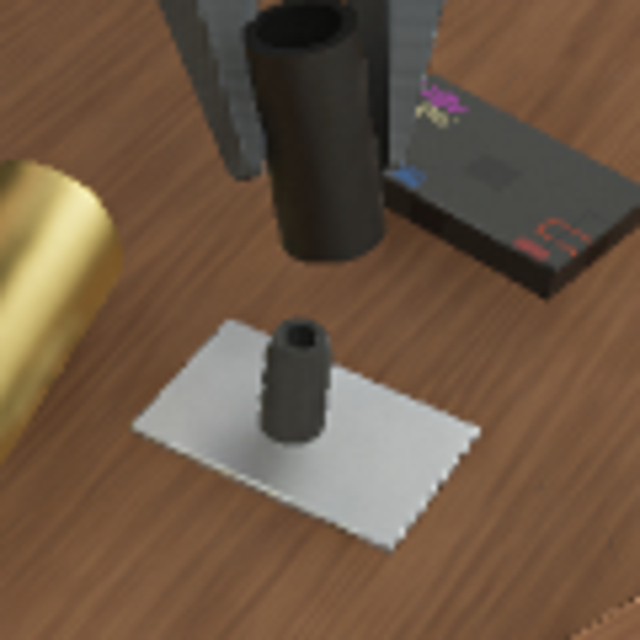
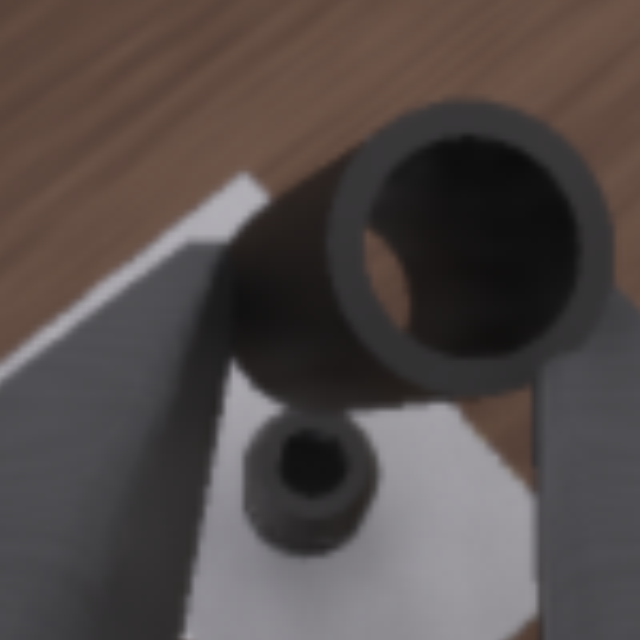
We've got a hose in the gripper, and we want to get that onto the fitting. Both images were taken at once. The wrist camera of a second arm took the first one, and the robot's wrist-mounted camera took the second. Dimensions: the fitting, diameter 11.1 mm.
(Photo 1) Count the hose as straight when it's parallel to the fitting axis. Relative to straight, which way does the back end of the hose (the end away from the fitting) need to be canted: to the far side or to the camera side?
Camera side

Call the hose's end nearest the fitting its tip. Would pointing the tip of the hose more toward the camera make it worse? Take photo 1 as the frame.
Yes

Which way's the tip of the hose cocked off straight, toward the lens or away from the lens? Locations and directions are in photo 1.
Toward

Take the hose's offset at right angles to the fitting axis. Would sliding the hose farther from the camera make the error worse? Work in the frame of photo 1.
No

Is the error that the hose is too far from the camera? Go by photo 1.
No

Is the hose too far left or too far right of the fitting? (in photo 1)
right

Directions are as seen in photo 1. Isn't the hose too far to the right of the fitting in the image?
Yes

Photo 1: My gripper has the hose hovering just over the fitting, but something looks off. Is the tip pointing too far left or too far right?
Too far right.

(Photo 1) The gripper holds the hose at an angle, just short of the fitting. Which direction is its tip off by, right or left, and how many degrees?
Right, 13 degrees

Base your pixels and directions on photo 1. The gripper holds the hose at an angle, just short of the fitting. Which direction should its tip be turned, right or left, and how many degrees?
Left, 13 degrees
